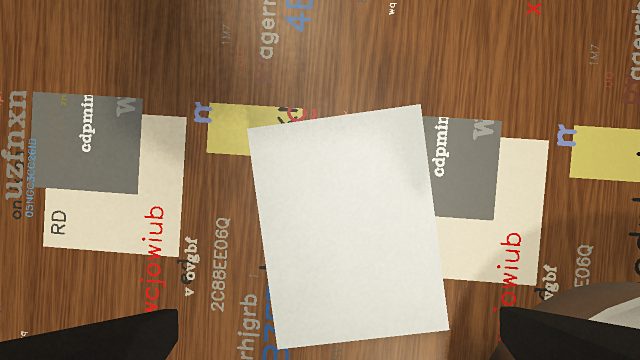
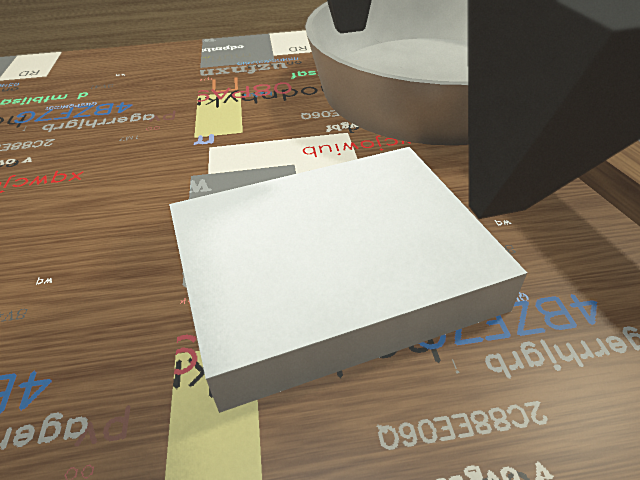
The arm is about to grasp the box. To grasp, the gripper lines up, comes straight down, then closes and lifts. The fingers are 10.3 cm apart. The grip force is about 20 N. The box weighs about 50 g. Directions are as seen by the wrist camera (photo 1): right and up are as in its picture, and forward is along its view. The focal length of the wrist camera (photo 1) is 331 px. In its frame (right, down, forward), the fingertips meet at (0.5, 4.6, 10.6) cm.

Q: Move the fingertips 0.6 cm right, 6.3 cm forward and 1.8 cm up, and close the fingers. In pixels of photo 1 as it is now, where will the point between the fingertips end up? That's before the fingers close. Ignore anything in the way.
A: (342, 234)

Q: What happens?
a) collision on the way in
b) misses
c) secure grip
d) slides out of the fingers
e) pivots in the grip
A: c

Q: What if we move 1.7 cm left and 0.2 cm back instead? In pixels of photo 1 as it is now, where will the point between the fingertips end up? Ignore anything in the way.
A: (283, 325)

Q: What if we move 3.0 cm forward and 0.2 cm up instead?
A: (332, 285)
